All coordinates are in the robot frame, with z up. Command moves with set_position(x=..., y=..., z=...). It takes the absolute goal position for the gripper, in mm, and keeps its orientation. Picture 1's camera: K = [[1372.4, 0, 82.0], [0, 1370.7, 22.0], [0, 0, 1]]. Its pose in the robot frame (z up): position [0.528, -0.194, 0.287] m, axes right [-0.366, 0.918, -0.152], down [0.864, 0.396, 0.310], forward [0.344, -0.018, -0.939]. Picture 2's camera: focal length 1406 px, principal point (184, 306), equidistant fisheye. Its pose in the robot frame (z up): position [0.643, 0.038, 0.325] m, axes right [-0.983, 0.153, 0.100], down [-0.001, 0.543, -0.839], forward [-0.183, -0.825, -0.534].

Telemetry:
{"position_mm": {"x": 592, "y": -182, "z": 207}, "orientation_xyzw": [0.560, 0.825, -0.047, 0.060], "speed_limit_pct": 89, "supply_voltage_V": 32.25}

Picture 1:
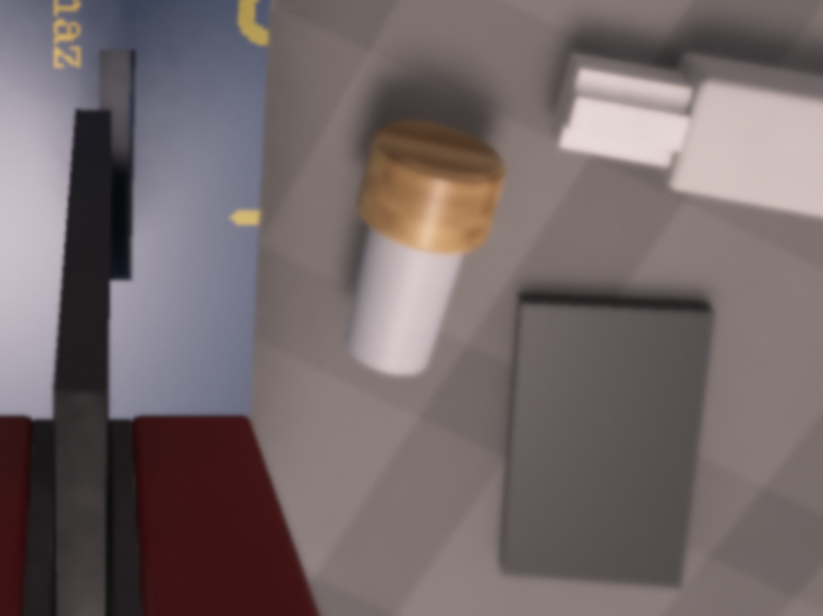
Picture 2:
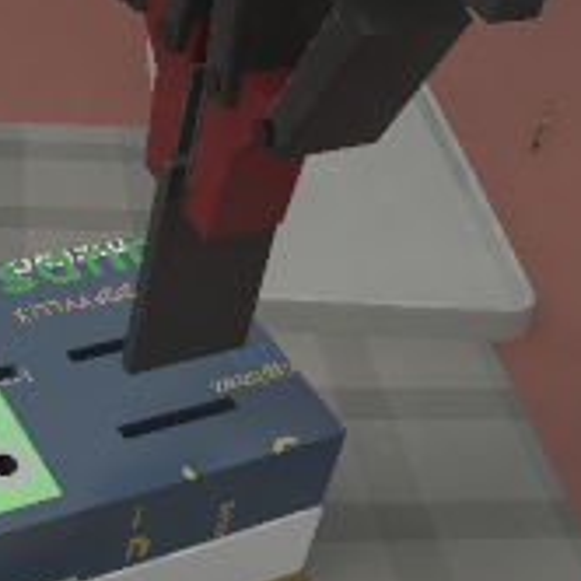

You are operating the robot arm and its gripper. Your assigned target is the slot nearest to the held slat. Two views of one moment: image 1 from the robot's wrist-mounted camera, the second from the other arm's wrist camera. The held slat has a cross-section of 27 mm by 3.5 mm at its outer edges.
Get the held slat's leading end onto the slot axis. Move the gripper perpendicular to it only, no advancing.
set_position(x=591, y=-180, z=207)
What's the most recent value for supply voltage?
32.25 V
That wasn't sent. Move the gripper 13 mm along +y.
set_position(x=592, y=-169, z=207)
